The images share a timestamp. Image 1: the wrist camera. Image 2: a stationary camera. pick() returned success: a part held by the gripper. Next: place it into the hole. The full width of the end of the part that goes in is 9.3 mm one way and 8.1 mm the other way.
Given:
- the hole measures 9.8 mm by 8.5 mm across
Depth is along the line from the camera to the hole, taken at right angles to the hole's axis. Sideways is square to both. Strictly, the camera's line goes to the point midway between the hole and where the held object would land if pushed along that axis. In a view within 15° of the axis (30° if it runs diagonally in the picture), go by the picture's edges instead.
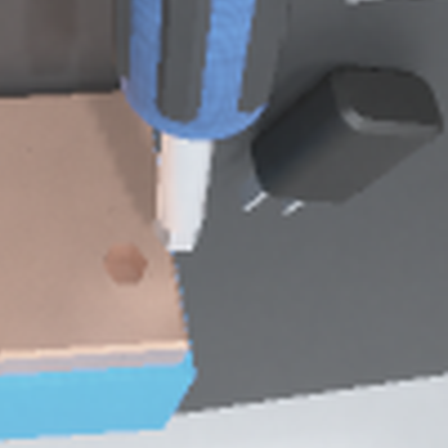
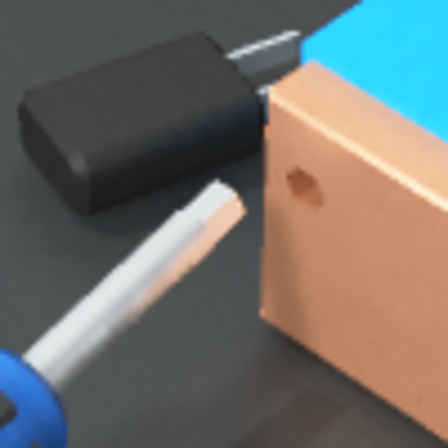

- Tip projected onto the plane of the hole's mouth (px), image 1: (170, 251)
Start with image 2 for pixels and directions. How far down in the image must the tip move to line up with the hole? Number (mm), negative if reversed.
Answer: +7
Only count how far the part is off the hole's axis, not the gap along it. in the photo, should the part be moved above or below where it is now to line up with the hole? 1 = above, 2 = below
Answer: 2
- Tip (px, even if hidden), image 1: (177, 233)
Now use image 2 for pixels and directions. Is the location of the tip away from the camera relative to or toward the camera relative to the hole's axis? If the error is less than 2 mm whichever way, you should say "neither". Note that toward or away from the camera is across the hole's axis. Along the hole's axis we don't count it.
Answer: Away
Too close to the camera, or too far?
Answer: Too far.
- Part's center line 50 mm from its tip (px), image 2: (52, 364)
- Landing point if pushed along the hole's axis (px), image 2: (265, 172)
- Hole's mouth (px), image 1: (125, 263)
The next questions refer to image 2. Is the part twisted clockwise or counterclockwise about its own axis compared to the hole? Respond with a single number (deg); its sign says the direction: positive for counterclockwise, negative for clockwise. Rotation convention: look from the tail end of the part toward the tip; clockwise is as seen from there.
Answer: -3
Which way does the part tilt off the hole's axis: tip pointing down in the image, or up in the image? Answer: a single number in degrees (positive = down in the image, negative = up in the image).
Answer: -7
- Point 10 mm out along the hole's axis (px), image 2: (269, 216)
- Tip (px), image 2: (227, 199)
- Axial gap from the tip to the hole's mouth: 10 mm
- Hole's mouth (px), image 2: (305, 189)
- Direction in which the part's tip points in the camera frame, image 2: [0.59, -0.59, 0.55]
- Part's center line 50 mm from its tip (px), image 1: (190, 107)
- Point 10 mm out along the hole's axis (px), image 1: (130, 247)
